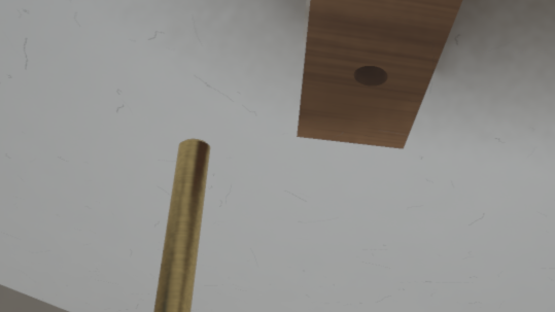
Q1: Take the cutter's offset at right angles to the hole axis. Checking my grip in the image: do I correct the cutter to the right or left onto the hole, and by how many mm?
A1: Right, 25.0 mm
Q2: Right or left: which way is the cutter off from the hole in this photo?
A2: It's off to the left.
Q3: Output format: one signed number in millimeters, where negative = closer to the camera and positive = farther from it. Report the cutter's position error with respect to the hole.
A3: 14.9
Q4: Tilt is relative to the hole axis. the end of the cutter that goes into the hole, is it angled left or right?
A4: left
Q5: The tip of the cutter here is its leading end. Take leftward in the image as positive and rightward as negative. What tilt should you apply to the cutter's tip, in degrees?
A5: -5°
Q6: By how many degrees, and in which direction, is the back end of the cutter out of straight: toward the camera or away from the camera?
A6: 3°, away from the camera
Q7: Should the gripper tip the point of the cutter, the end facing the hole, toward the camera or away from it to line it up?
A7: Away from it
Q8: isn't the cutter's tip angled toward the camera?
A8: yes
